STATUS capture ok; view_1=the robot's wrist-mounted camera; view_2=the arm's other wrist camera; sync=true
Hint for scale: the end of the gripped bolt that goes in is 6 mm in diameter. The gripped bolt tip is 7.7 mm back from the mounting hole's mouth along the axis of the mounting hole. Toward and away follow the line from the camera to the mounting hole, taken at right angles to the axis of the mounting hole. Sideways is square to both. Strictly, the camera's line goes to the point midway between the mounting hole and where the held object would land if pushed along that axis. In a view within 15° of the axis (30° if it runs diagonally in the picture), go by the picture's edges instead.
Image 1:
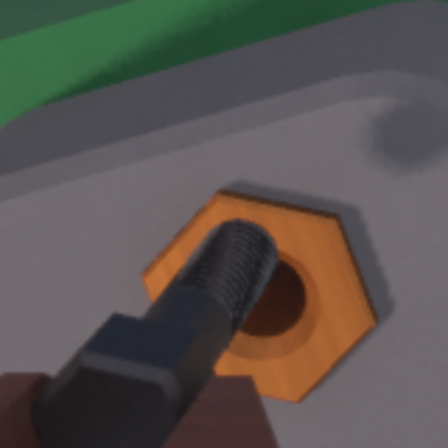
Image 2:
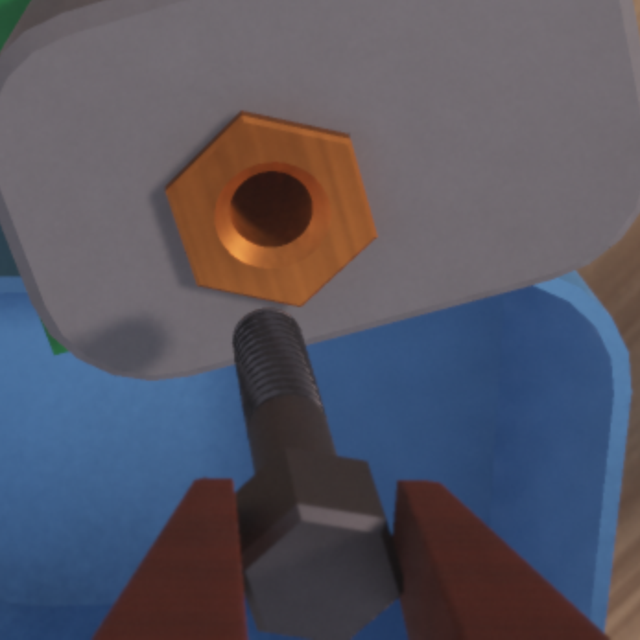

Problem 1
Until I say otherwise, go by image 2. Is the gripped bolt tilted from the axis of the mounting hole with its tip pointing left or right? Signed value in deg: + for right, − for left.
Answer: -2

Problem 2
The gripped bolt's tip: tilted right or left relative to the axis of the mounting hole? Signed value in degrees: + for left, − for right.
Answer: 2

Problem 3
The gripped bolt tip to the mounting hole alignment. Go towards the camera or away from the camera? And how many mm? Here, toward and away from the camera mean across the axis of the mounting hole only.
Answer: Towards, 7.3 mm

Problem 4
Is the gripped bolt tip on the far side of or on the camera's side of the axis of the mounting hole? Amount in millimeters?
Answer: Far side, 7.3 mm

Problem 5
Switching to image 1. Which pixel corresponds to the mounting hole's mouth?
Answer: [257, 303]

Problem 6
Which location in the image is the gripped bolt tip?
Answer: [241, 253]

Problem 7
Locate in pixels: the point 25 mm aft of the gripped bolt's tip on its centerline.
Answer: [126, 414]

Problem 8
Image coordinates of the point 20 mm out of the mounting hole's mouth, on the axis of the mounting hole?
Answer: [192, 424]

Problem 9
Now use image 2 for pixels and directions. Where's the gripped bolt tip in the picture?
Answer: [266, 337]

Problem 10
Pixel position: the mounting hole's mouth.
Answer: [272, 216]

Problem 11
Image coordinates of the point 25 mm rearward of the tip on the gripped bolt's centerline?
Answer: [315, 552]

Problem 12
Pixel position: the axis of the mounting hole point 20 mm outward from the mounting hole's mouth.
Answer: [296, 334]

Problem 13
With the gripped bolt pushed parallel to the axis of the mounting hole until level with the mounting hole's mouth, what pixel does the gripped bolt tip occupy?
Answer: [259, 293]

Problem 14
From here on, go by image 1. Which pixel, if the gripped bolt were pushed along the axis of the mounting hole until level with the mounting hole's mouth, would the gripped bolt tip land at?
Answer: [264, 216]
